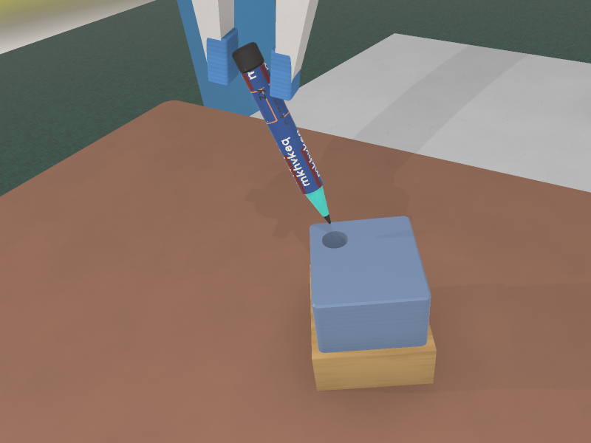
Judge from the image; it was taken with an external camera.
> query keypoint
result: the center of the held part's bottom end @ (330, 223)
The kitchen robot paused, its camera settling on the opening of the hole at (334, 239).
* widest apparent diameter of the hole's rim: 26 px
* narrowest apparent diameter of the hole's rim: 17 px
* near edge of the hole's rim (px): (335, 248)
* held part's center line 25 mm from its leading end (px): (310, 184)
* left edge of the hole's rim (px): (321, 240)
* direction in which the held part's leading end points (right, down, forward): [0.42, 0.79, 0.44]
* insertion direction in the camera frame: [0.11, 0.77, 0.63]
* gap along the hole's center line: 1.17 cm
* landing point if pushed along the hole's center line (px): (331, 239)
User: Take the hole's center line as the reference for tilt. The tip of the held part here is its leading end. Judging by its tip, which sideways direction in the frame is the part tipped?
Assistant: Right
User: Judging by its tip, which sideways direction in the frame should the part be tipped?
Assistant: Left
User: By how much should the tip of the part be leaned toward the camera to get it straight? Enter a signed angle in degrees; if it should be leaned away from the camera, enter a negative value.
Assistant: -10.1°
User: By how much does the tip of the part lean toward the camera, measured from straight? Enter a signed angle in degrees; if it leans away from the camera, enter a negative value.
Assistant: 10.1°
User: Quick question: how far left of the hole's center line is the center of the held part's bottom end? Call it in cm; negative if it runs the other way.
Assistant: 0.18
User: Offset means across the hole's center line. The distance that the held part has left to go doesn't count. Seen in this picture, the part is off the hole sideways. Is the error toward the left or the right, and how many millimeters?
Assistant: Toward the left, 1.8 mm
